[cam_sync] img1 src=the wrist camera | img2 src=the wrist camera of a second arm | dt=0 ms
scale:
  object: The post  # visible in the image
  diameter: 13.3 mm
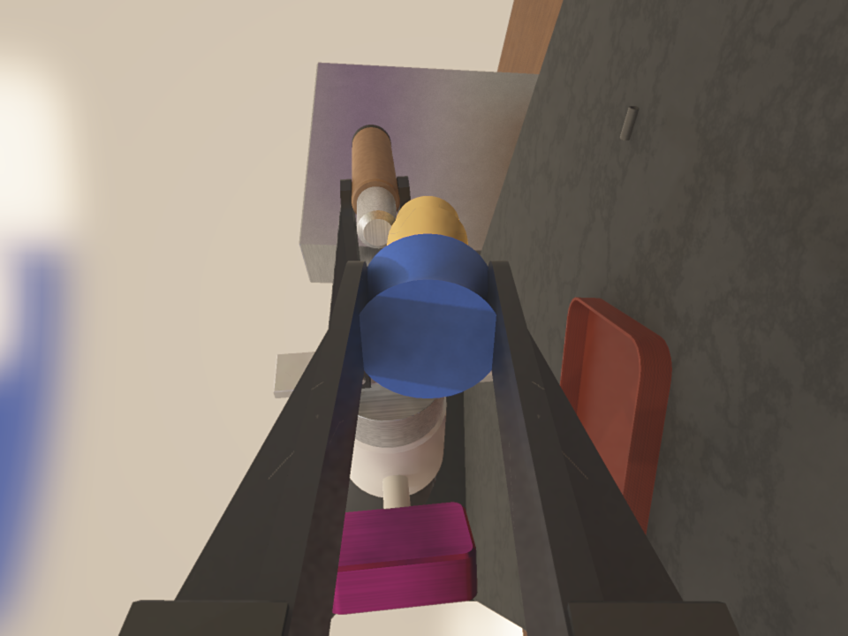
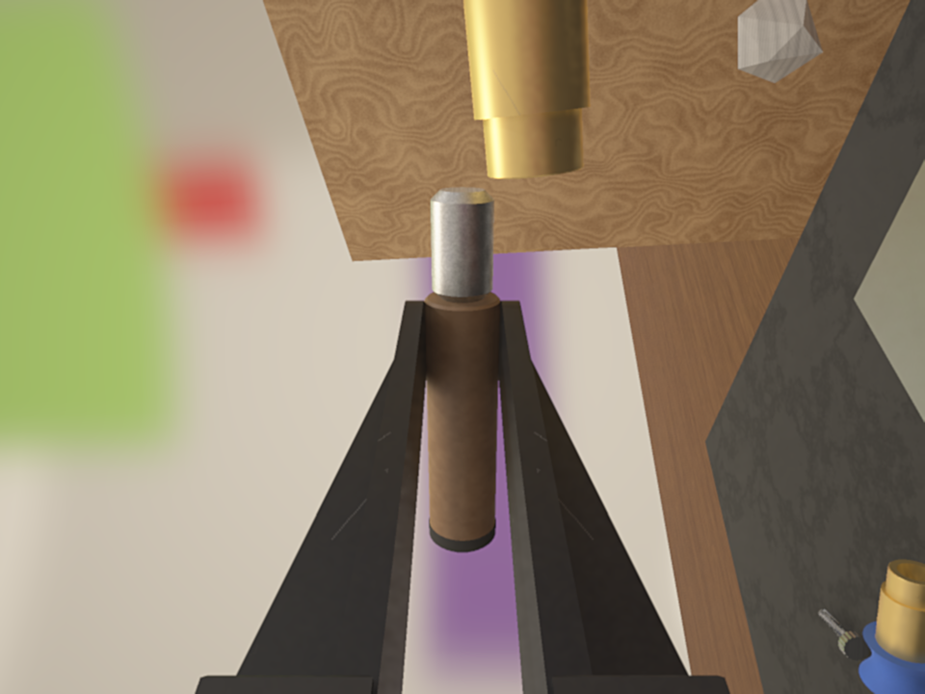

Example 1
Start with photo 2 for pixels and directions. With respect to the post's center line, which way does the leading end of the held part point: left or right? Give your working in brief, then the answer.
Leading end at x=535, y=172
20 mm back along its center line: x=528, y=68
If it were straight, that would be at x=539, y=68
The difference has a component of 10.6 px left
At about 5.06 px/mm, that's 10.6 / 5.06 = 2.1 mm
Its tail end leans asin(2.1 / 20) = 6° that way, so its leading end points right
Answer: Right
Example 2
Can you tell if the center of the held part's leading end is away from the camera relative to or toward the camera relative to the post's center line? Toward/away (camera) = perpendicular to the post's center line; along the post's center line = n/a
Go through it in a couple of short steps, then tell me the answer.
Photo 2: leading end at x=535, y=172, post at x=462, y=189
Photo 1: leading end at x=427, y=226, post at x=378, y=232
Let g be the gap along the axis, d the offset away from photo 2's camera, and s the offset to the right in photo 2
s ≈ 15.1 mm
In photo 2 it looks 3.5 mm out along the axis: 0.99 g + 0.11 d - 0.01 s = 3.5
In photo 1 it looks -1.1 mm out along the axis: 0.45 g - 0.89 d + 0.06 s = -1.1
Solving: g = 3.3 mm, d = 3.9 mm
Answer: Away
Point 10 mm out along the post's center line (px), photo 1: x=379, y=247
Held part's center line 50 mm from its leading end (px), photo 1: x=427, y=319
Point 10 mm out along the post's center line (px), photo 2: x=462, y=138
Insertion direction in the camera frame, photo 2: [0.00, 0.93, 0.36]
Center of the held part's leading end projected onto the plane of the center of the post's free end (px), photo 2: x=534, y=188
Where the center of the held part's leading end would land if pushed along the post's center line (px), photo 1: x=426, y=221
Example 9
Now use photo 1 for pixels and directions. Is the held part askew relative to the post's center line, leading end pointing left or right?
Right
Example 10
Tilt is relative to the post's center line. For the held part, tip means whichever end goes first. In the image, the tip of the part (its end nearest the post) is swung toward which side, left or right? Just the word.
right
